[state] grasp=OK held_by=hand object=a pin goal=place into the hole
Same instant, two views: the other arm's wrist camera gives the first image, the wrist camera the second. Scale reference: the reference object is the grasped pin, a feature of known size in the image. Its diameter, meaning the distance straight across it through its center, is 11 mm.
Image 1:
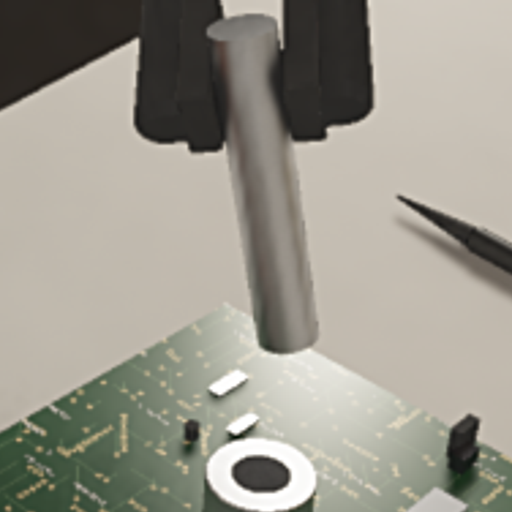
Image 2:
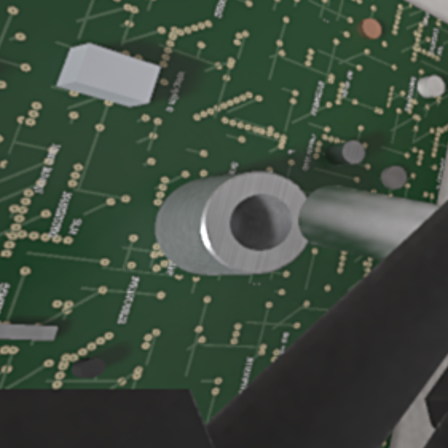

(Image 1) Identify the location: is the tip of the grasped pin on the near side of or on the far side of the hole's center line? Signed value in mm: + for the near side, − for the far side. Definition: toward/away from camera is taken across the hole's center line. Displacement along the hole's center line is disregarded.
-4.4
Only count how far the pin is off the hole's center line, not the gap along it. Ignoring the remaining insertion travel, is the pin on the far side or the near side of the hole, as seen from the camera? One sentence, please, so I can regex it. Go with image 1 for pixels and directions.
It is on the far side.
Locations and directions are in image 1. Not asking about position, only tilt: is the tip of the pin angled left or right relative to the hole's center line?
Right
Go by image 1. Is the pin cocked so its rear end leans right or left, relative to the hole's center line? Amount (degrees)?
Left, 13°
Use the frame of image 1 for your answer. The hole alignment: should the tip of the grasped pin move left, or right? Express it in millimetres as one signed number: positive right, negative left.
-2.0
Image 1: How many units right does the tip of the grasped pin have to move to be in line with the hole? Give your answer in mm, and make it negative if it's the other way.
-2.0
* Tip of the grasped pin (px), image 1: (288, 337)
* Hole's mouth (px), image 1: (261, 473)
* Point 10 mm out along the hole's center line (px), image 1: (266, 431)
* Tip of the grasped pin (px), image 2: (328, 215)
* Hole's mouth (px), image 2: (262, 222)
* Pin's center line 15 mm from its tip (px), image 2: (391, 228)
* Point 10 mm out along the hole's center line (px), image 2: (293, 220)
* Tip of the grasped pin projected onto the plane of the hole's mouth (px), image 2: (235, 222)
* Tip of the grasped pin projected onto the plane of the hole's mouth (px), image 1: (273, 460)
